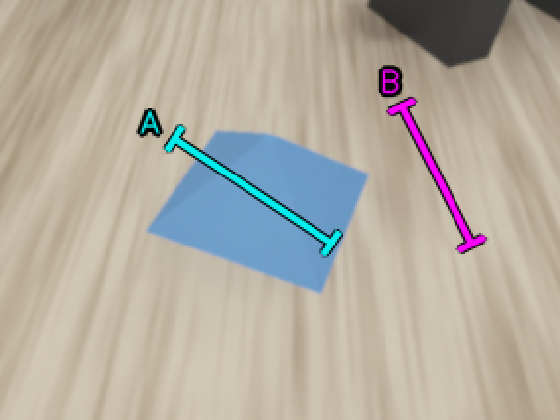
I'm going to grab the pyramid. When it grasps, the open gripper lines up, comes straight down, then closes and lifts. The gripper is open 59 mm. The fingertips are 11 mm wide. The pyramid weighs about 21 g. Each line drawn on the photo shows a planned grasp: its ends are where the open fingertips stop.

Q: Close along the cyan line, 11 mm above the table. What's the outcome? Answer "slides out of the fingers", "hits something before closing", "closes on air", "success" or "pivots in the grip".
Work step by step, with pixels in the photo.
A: Open fingertips: [174, 138] and [331, 243]
Way in: clear.
The fingers overlap it by 12 mm from their tips.
They meet a corner or a slope.
That's too steep for friction to hold.
Answer: slides out of the fingers
